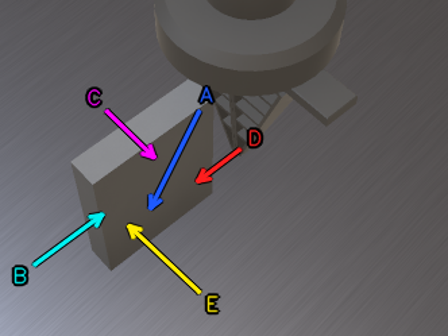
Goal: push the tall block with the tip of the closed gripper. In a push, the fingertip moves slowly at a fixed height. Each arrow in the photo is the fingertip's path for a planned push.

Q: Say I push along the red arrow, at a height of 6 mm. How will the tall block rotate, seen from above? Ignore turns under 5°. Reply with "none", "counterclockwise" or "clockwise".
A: none
